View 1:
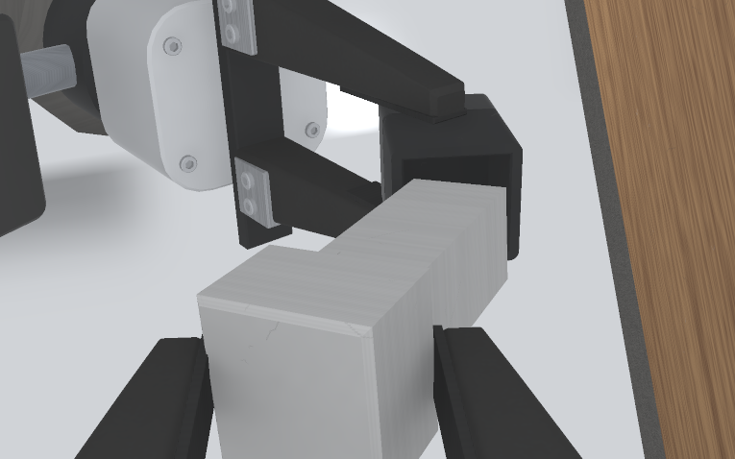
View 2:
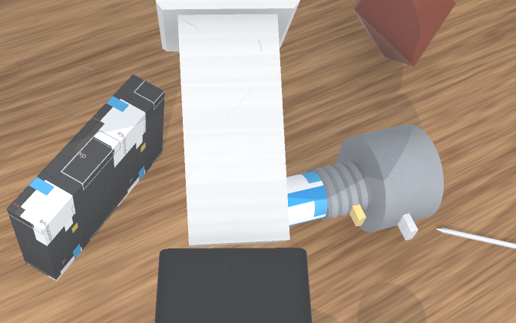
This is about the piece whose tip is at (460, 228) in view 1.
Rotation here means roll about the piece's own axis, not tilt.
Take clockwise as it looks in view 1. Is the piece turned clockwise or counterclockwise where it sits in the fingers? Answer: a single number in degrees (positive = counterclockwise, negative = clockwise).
5
